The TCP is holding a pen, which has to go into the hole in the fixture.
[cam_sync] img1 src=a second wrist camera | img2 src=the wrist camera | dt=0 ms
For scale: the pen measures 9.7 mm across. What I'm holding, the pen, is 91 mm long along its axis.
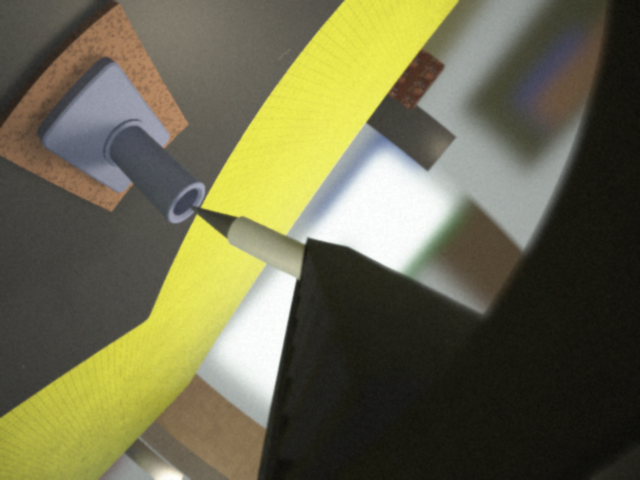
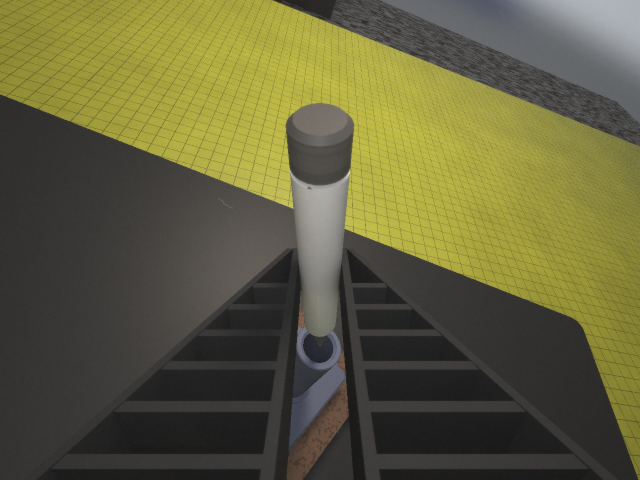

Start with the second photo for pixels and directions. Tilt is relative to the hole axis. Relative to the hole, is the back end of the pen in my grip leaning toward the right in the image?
No
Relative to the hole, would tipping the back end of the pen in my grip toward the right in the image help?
Yes
